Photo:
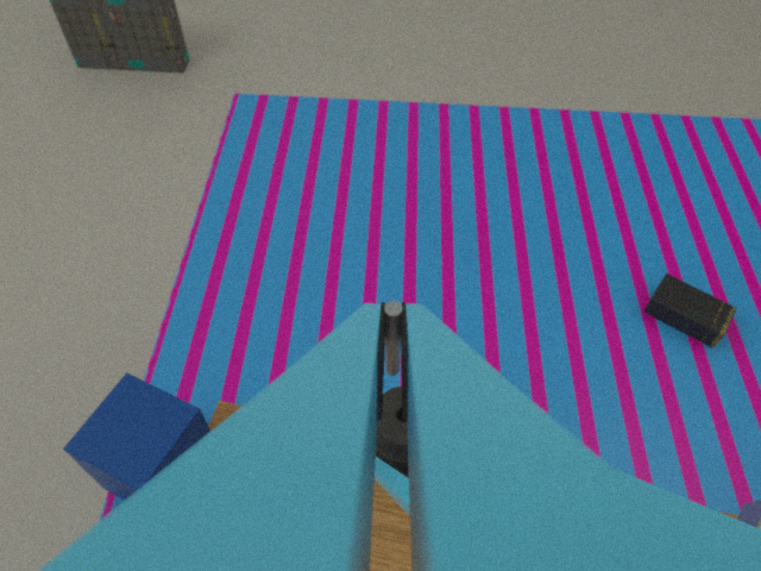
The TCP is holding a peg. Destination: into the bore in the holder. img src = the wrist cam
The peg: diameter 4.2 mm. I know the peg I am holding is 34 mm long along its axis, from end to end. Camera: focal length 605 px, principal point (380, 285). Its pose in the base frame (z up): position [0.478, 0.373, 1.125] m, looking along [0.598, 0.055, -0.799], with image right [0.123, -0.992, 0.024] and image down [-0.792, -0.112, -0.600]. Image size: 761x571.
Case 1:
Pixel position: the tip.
(392, 371)

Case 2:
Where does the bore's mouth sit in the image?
(403, 414)

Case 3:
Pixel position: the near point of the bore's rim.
(403, 421)

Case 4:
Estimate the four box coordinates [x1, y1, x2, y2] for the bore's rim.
[396, 407, 410, 421]

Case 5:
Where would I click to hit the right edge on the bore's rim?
(410, 414)

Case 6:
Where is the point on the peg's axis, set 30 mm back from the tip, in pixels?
(393, 317)

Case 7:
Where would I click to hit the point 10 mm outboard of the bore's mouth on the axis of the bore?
(403, 404)

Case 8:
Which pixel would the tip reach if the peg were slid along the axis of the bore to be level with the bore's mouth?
(394, 396)

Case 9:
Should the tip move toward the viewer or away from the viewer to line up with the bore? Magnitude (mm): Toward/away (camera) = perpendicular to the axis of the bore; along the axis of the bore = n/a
Toward, 6 mm

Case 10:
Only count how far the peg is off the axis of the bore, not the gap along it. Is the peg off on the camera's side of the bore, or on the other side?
the other side

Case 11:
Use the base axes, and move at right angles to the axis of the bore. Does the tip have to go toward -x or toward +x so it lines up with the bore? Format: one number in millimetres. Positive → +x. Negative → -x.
-5

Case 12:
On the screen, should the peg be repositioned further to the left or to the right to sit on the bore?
It should be repositioned further to the right.

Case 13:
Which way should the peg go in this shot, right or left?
It should go right.

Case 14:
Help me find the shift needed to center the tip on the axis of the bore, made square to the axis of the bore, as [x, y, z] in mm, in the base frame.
[-5.2, -3.4, -0.6]

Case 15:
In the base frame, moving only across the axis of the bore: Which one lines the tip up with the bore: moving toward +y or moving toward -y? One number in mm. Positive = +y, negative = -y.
-3

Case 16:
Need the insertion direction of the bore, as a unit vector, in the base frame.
[0.14, -0.05, -0.99]

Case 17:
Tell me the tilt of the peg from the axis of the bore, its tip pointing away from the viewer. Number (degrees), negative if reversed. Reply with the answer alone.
-4

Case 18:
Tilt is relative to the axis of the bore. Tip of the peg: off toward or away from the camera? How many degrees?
Toward, 4°

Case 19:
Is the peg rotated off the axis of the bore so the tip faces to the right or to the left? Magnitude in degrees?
Left, 2 degrees

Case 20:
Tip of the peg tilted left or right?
Left
